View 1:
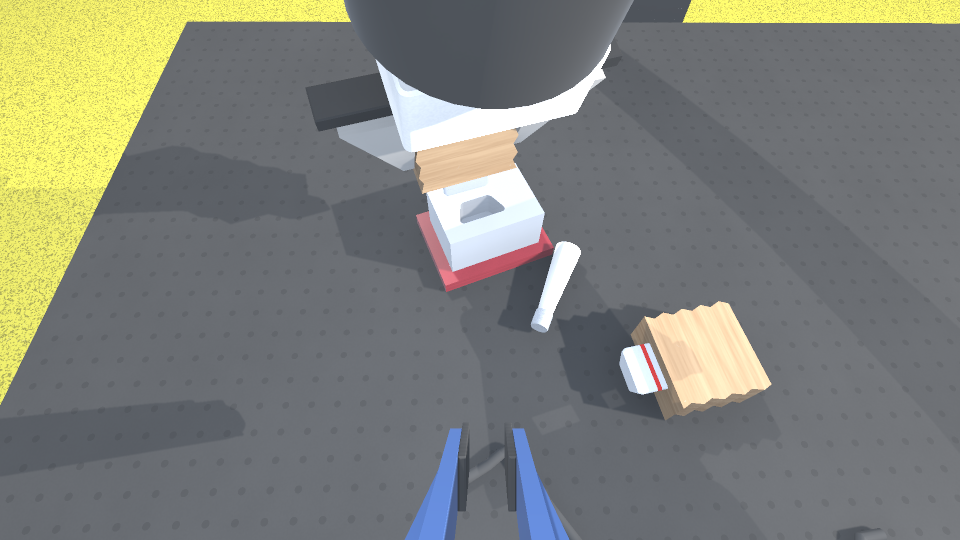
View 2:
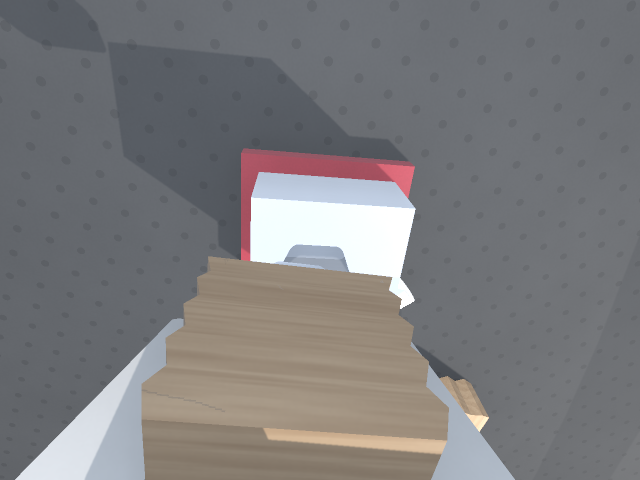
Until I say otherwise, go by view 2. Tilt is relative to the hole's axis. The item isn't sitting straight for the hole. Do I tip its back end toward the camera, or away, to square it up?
Away
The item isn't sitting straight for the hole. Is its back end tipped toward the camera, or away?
Toward
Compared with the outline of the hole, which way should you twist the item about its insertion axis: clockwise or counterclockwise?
Twist it counterclockwise.
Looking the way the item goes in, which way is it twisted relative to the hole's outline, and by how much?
Clockwise, 3°
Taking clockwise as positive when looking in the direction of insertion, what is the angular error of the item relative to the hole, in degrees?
3°
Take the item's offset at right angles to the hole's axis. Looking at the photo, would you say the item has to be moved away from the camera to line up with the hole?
Yes
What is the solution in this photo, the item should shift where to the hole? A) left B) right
B
